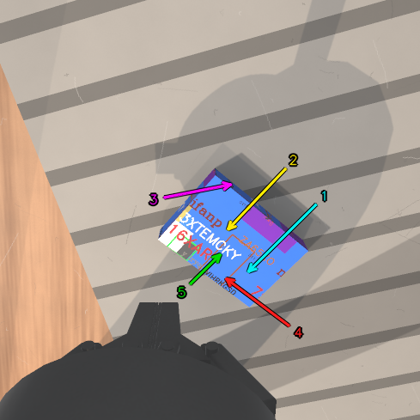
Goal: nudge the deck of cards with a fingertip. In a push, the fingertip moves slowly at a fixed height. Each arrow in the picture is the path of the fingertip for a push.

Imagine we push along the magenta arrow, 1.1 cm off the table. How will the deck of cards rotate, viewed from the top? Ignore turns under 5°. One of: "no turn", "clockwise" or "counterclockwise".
clockwise
